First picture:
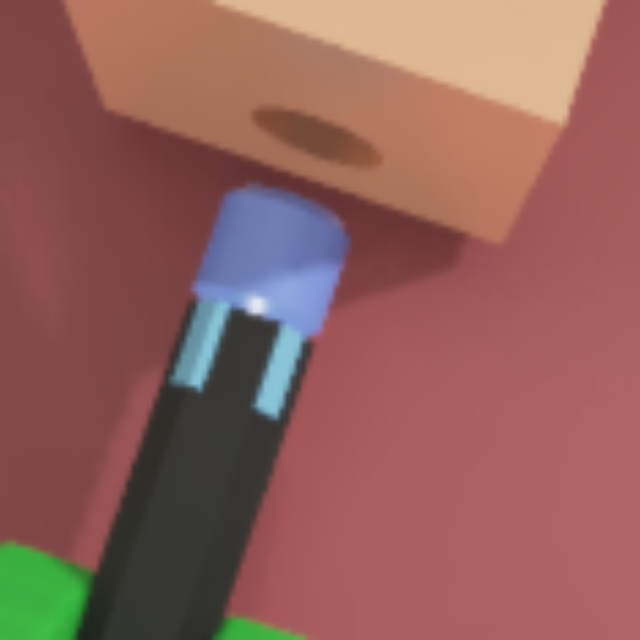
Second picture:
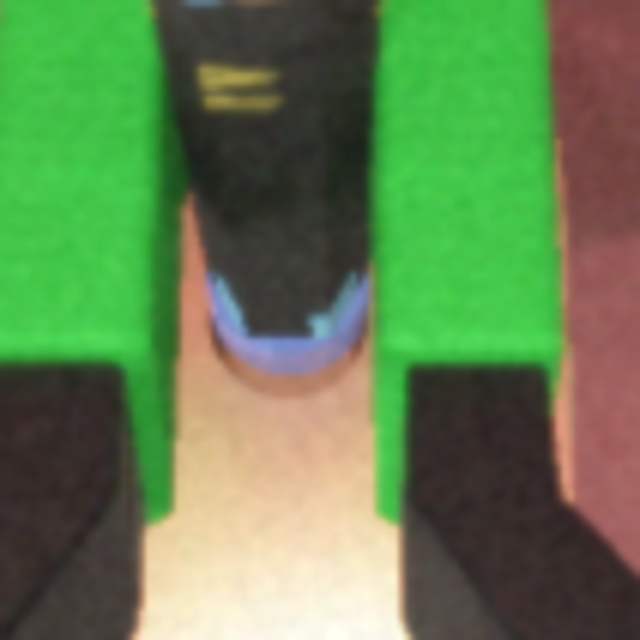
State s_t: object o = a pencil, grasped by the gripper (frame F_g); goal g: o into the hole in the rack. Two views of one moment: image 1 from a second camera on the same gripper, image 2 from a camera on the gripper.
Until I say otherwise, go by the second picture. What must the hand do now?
It's lined up and straight, so push it straight in.
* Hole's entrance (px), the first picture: (318, 138)
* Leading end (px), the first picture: (292, 206)
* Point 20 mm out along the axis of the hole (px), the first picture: (228, 403)
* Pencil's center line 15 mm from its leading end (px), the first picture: (223, 406)
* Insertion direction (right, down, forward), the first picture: [0.31, -0.95, 0.11]
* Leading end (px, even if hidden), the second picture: (290, 302)
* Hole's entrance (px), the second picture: (288, 320)
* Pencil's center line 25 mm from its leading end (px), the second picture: (280, 195)
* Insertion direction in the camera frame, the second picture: [0.00, 0.35, 0.94]
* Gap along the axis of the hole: 5.3 mm
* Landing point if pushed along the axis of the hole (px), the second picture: (291, 320)
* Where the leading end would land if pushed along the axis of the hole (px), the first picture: (315, 137)
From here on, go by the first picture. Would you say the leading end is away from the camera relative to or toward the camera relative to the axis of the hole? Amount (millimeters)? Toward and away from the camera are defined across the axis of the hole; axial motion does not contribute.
0.0 mm
